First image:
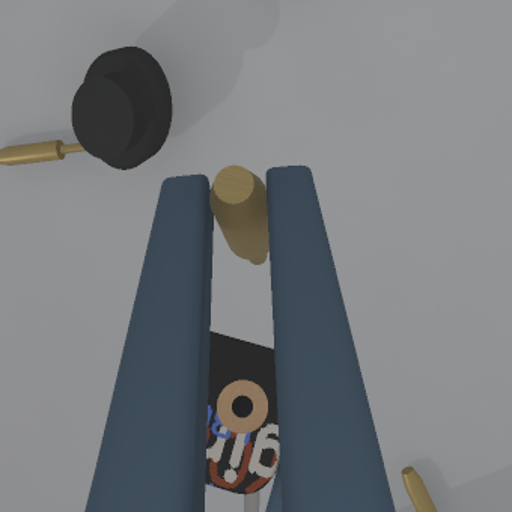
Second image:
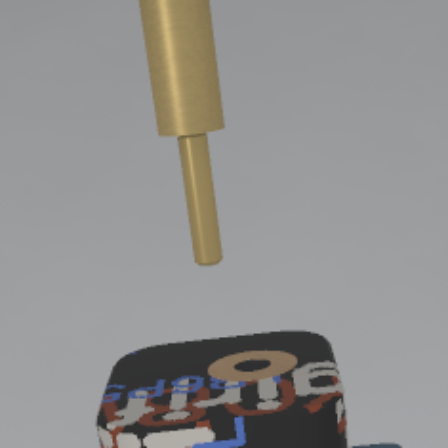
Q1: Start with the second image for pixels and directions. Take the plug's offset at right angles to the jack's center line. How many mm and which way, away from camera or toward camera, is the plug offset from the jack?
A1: 29.6 mm away from the camera.

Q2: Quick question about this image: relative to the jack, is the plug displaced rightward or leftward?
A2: It's displaced leftward.
